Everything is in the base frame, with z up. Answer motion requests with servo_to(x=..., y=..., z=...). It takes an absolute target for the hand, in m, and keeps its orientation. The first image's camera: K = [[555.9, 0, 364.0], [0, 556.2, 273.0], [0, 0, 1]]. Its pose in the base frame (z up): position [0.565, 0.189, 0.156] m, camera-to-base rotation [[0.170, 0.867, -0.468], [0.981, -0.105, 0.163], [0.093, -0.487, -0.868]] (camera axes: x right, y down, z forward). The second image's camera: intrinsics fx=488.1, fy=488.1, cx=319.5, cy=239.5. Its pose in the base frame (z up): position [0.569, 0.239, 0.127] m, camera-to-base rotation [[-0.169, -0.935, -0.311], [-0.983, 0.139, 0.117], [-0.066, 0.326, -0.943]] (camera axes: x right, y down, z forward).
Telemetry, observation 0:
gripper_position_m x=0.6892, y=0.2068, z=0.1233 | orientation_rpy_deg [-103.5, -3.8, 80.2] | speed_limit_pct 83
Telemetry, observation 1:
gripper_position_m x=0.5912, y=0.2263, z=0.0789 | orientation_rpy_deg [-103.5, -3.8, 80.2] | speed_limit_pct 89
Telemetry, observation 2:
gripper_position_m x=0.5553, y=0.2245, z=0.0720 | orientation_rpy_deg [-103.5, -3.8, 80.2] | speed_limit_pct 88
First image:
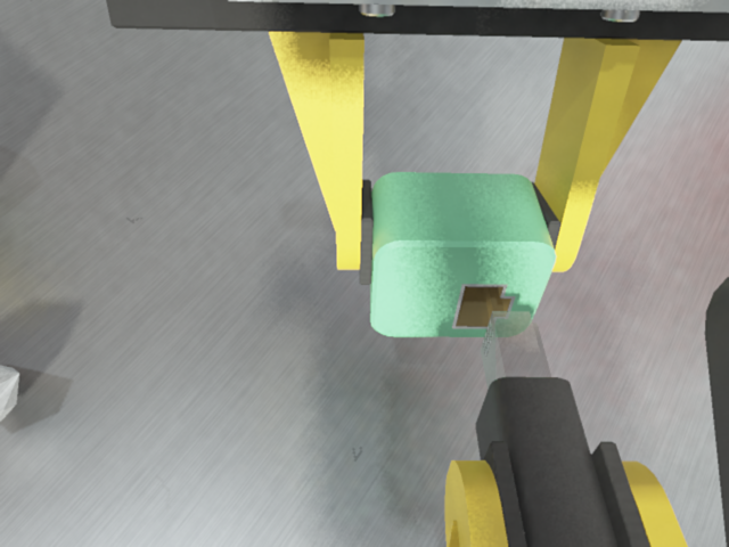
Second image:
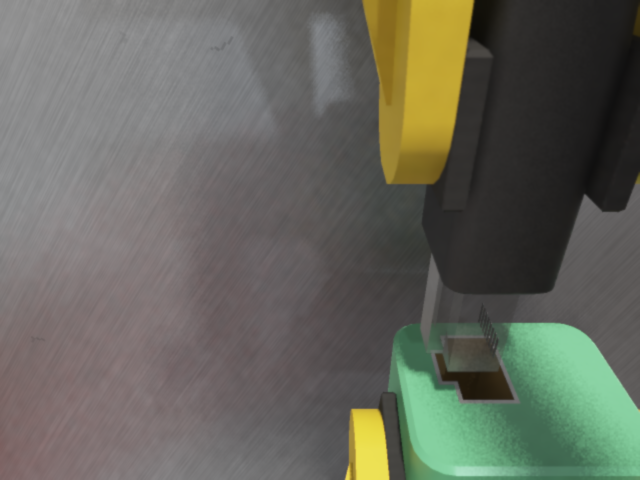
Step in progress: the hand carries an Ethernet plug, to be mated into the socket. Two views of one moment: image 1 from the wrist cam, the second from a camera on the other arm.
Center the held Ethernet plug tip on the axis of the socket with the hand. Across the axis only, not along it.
servo_to(x=0.5550, y=0.2210, z=0.0707)
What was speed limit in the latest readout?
88%
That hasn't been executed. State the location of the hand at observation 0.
x=0.6892, y=0.2068, z=0.1233
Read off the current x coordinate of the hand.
0.5553 m
